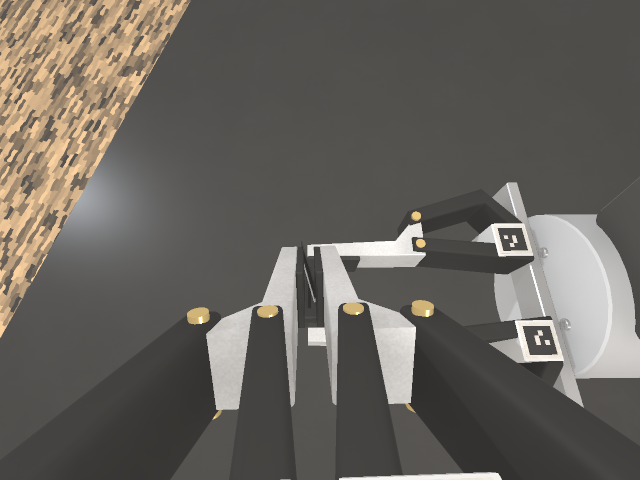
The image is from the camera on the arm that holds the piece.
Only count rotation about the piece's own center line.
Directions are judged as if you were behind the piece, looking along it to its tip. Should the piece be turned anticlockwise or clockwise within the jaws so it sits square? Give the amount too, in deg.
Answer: 14° clockwise
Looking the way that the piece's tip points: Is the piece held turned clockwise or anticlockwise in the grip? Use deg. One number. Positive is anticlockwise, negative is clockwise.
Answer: +14
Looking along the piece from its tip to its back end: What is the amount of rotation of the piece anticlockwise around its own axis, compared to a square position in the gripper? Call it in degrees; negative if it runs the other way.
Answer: -14
